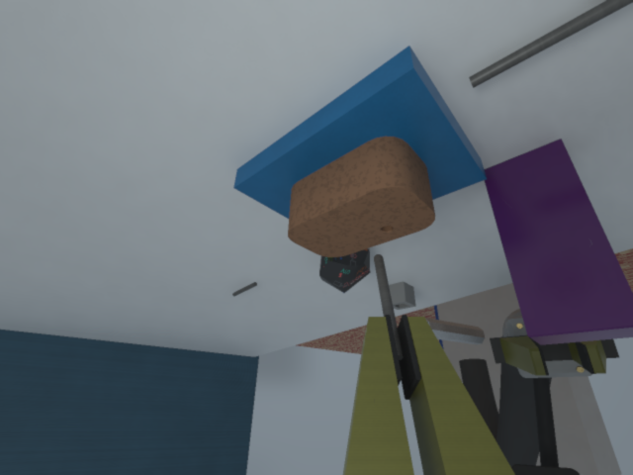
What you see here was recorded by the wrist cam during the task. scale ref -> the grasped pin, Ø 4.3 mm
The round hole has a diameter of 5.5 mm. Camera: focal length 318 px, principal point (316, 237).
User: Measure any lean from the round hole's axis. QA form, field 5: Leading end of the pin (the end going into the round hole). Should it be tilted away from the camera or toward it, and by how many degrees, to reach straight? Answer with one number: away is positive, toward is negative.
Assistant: -16.5°
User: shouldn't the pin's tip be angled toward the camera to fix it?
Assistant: yes
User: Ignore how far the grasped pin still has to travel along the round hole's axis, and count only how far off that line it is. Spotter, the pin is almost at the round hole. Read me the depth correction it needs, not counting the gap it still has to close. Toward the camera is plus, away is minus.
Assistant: +3.1 mm
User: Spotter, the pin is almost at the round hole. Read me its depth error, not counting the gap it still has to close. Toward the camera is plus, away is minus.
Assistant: -3.1 mm
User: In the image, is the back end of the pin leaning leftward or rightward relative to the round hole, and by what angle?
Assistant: Rightward, 5.2°
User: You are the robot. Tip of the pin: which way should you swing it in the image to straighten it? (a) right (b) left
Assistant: a
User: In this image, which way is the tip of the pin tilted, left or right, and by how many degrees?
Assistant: Left, 5.2 degrees
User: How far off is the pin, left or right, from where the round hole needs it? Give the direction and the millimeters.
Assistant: 5.0 mm left
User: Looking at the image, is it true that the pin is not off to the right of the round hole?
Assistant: Yes
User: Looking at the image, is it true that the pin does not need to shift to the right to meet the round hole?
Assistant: No
